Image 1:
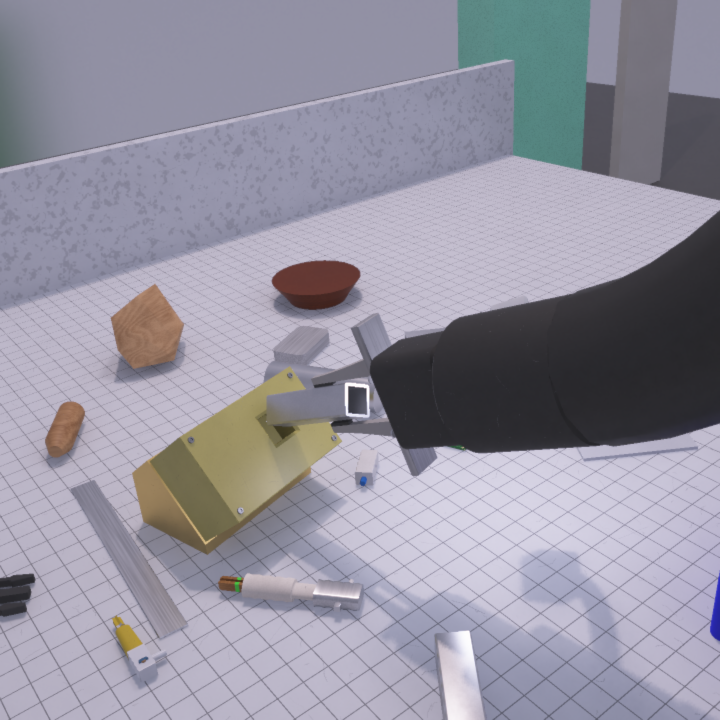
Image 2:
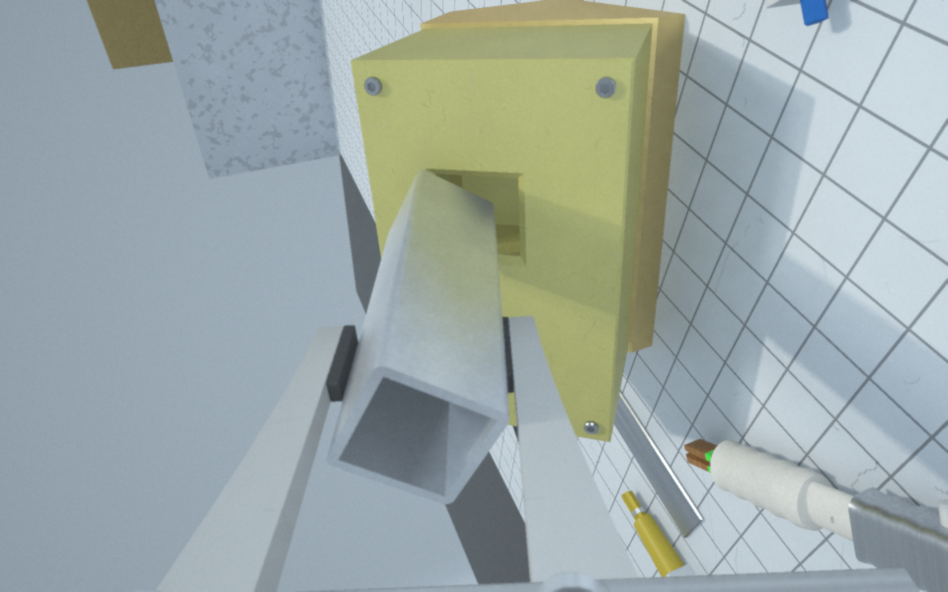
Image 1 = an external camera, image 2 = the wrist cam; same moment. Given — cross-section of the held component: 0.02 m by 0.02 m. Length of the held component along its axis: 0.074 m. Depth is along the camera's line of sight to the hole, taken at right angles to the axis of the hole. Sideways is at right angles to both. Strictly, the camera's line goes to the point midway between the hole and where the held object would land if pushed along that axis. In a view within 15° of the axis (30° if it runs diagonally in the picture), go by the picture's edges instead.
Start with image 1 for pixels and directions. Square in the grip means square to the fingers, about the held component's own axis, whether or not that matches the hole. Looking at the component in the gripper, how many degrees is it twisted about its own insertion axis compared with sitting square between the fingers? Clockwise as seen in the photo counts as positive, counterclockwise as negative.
30°
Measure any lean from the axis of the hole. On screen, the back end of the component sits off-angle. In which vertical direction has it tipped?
Down
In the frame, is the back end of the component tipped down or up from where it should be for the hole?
down
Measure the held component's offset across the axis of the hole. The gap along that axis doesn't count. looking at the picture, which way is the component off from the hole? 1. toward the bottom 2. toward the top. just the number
2
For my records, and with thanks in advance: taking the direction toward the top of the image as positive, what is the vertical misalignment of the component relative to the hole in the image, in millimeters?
+6.9 mm
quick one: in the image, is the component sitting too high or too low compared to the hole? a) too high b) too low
a
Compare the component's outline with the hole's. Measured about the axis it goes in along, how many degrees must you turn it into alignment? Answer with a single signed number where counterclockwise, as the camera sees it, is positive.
+30 degrees
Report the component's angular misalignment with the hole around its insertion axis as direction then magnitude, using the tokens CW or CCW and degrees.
CW 30
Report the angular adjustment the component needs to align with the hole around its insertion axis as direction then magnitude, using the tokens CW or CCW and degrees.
CCW 30
